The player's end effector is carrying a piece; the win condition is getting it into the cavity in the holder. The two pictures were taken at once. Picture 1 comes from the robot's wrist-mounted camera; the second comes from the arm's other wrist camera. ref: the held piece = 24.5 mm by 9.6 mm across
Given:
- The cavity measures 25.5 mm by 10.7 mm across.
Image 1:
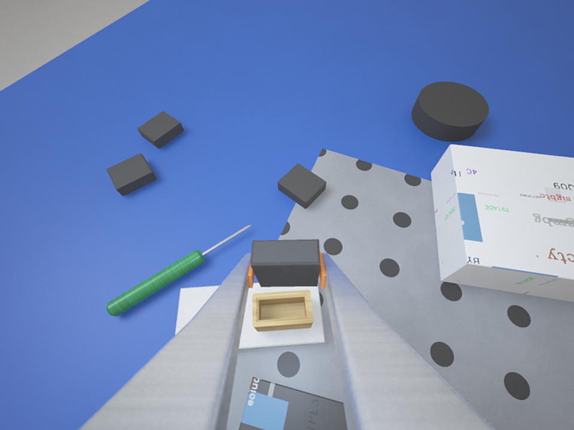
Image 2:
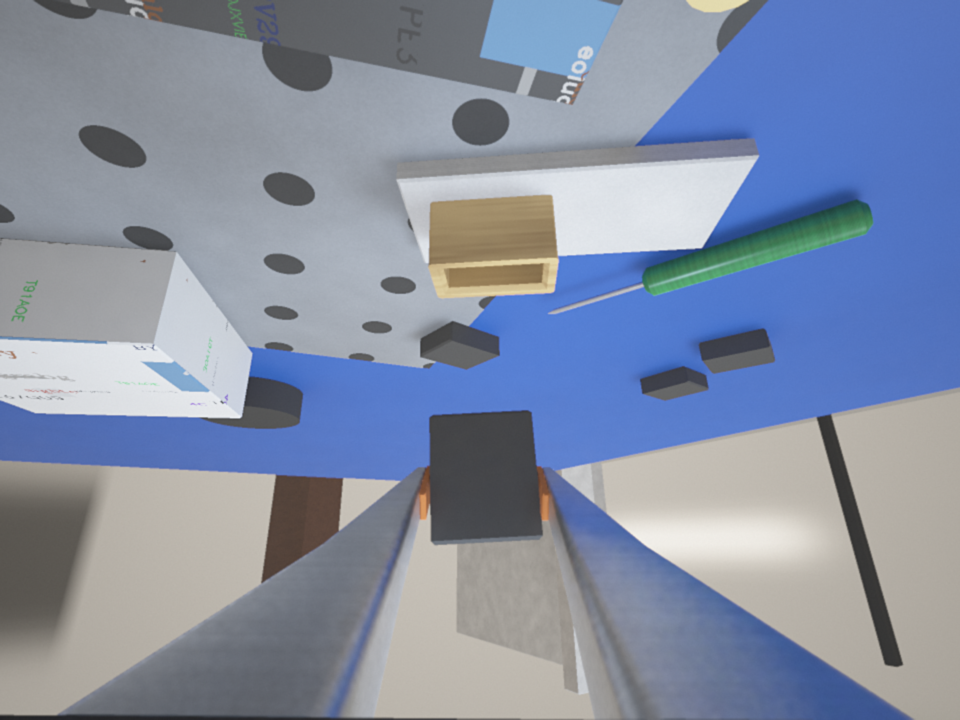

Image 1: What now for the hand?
Swing the piece's back end 2 degrees to the right, pivoting on its leading end. Roll it 4 degrees anticlockwise, as seen from its back end. Shift the piece 4.2 mm to the left and 6.2 mm toward the bottom of the picture. Then guide it straight in.
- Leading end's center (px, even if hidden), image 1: x=289, y=276
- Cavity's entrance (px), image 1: x=282, y=307
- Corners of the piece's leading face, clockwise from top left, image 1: x=263, y=268, x=314, y=267, x=315, y=285, x=263, y=285
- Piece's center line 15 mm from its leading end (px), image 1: x=287, y=265
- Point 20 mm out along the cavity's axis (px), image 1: x=280, y=298
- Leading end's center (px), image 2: x=480, y=416
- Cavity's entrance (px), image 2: x=494, y=279
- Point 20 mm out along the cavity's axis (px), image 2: x=496, y=350
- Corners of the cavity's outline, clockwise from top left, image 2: x=442, y=271, x=544, y=265, x=542, y=287, x=448, y=292
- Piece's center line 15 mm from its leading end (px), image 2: x=483, y=478
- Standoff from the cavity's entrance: 35.1 mm
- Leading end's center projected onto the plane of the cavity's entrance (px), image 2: x=478, y=291
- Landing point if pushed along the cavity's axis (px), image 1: x=289, y=296
